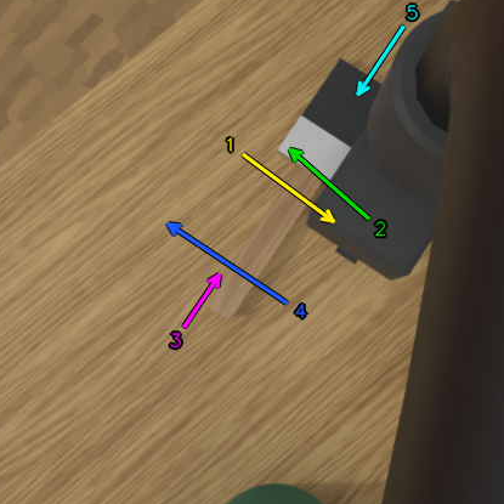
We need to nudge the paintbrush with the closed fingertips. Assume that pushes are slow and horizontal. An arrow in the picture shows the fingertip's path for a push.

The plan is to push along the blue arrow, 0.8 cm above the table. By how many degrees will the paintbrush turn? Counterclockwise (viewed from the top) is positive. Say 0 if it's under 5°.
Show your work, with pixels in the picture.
The push goes from [286, 302] to [169, 224].
In the picture, it goes mostly left.
The center of mass is at [312, 170].
The push's line passes below the center of mass.
Pushing left, below the center of mass, turns it clockwise.
Answer: -33
